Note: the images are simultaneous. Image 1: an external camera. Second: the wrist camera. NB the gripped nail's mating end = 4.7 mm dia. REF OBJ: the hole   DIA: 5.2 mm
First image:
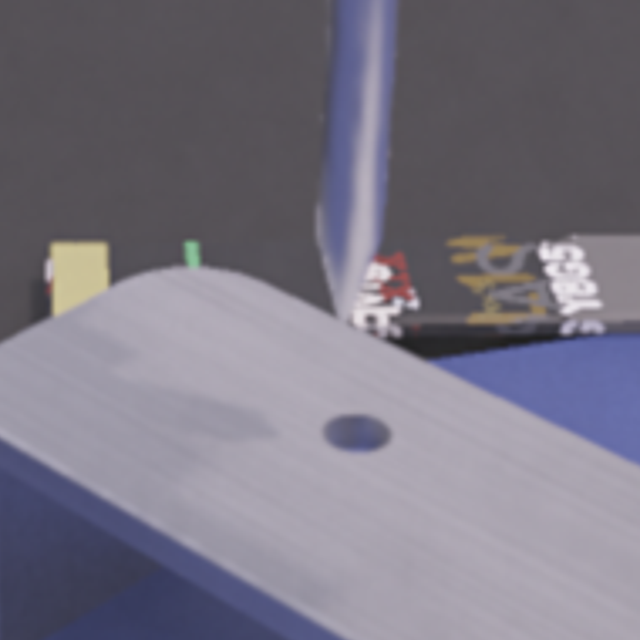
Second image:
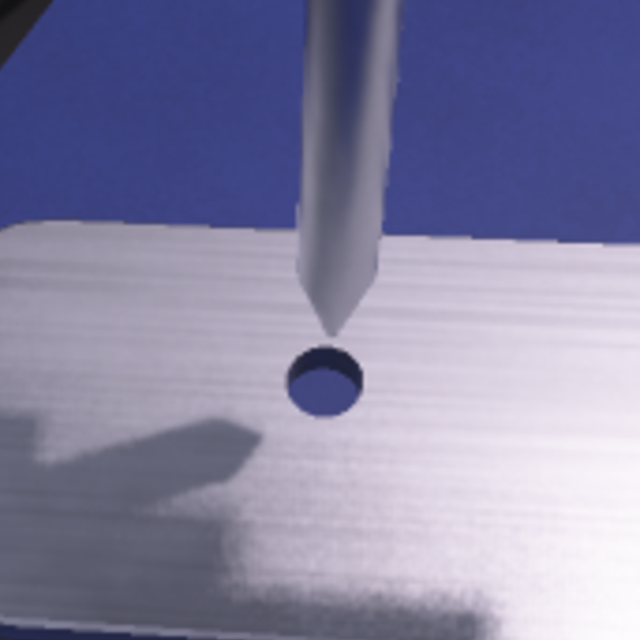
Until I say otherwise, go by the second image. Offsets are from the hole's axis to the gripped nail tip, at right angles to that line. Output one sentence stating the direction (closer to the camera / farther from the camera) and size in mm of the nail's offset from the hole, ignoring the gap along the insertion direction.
The nail is 2.2 mm closer to the camera.
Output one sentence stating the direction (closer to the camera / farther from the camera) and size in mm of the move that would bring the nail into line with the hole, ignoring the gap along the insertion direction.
Move it 2.2 mm farther from the camera.
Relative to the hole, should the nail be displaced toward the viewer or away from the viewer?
Away from the viewer
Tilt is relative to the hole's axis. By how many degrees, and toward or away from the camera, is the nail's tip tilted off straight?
3 degrees, toward the camera.
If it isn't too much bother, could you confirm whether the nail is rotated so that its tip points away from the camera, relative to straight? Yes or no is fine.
No
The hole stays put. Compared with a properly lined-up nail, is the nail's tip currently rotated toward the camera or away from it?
The tip is rotated 3° toward the camera.
